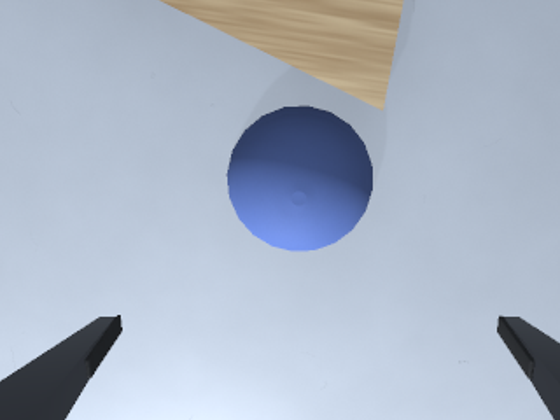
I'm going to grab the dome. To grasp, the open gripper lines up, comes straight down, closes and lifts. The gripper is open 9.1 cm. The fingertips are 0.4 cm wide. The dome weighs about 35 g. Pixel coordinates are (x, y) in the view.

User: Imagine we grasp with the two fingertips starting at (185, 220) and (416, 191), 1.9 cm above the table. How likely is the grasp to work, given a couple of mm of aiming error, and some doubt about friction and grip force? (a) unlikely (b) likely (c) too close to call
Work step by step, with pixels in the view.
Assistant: Way in: clear.
The fingers overlap it by 1.2 cm from their tips.
They meet a corner or a slope.
That's too steep for friction to hold.
Answer: a
